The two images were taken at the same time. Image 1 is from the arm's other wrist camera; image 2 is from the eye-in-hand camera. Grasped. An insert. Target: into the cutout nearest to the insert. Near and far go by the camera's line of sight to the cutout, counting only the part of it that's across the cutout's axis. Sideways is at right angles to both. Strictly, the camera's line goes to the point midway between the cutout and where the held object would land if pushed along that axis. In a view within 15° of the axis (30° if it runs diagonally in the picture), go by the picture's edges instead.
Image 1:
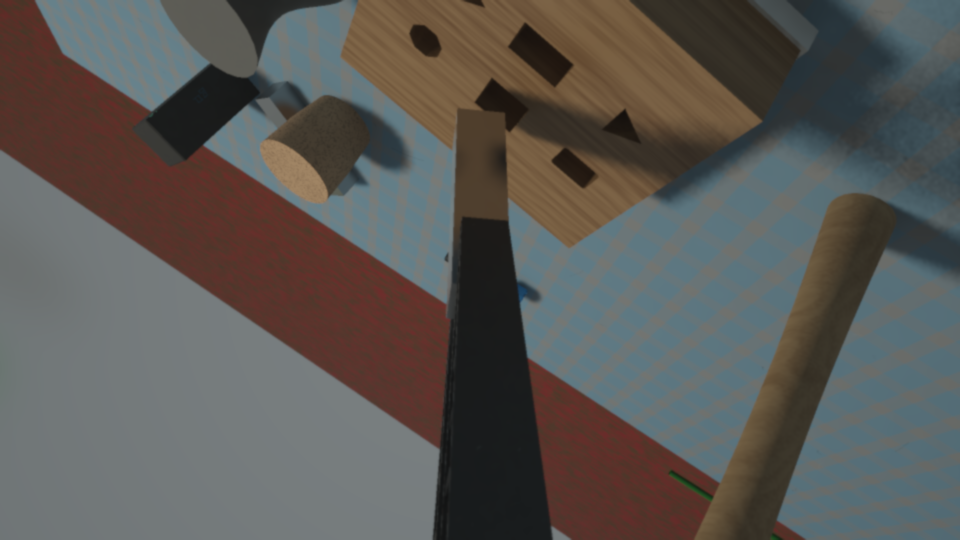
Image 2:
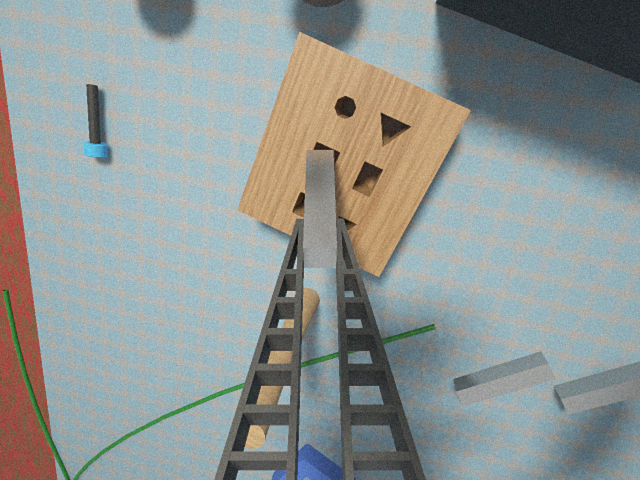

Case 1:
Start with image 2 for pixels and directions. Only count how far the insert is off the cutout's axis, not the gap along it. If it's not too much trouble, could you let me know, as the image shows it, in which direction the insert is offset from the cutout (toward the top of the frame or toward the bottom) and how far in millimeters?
Toward the top of the frame, 0.7 mm
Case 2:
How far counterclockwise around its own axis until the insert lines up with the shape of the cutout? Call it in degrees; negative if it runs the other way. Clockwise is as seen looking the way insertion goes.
-20
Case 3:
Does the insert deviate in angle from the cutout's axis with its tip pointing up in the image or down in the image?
up
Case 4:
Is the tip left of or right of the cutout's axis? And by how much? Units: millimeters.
0.2 mm right
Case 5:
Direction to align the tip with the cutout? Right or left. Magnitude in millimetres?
0.2 mm left
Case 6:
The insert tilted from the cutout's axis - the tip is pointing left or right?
left
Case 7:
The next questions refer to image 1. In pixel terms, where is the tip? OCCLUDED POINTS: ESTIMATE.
(478, 129)
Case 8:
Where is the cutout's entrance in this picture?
(501, 106)
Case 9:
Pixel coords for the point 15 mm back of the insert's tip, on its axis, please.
(478, 170)
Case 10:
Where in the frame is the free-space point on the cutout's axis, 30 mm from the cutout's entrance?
(436, 184)
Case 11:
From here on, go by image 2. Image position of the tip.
(319, 160)
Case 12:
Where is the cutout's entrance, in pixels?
(323, 159)
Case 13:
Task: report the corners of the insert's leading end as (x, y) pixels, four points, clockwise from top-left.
(306, 149), (333, 149), (332, 170), (307, 170)
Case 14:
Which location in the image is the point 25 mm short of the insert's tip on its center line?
(319, 200)
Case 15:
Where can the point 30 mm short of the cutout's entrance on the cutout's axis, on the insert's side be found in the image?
(310, 169)
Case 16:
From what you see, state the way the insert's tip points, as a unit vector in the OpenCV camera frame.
[0.00, -0.77, 0.64]
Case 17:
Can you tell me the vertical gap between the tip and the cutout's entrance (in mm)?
10.1
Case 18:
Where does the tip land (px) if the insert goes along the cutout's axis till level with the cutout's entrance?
(323, 157)
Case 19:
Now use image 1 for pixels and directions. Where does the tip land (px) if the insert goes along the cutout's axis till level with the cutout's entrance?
(498, 104)
